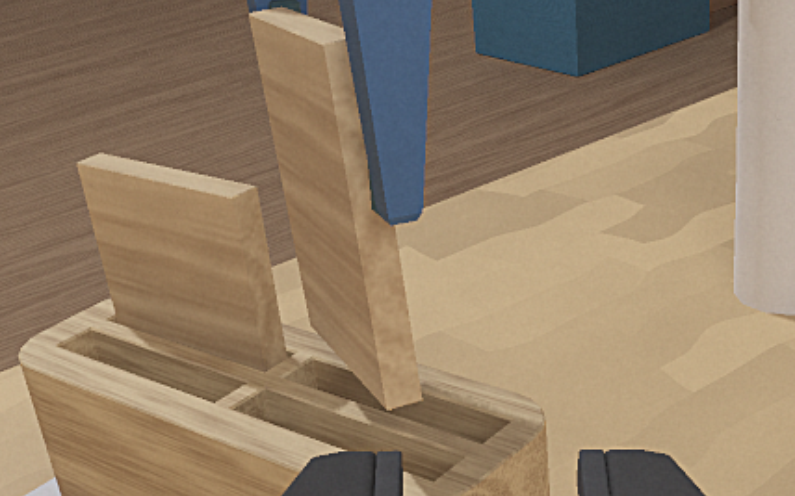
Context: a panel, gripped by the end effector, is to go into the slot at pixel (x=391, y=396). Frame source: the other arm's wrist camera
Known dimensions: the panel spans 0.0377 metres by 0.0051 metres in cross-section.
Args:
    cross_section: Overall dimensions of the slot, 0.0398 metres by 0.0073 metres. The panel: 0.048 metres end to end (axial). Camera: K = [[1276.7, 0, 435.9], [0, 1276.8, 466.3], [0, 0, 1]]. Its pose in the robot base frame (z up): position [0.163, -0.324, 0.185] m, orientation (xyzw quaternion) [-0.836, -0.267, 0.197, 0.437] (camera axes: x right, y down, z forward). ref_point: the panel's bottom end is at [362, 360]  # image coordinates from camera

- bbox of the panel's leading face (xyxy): [310, 318, 422, 411]
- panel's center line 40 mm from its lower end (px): [312, 85]
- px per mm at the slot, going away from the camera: 3.2
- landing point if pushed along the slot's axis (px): [368, 408]
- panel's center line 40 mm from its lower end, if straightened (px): [322, 90]
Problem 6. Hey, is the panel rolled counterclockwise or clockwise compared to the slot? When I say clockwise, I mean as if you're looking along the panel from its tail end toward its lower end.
clockwise
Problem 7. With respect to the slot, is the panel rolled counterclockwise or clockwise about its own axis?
clockwise
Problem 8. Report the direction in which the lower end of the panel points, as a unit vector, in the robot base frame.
[0.08, -0.04, -1.00]
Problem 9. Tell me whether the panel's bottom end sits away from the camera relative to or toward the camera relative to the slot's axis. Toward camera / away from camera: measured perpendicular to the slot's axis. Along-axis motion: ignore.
toward
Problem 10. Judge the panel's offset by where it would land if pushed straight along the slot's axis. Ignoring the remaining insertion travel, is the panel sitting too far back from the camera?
No.
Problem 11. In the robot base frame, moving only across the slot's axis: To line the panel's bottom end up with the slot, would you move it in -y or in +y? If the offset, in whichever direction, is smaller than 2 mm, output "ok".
+y
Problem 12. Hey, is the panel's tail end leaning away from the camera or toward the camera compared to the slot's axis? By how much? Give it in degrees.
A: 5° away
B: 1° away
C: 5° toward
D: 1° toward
A
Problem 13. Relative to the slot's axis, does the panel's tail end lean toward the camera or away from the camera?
away
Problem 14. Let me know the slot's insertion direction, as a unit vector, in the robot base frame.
[0.00, 0.00, -1.00]
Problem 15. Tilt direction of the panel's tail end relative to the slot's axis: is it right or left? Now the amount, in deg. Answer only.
left, 2°
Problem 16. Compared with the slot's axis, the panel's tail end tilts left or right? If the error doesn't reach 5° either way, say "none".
none
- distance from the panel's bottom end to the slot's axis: 4.4 mm
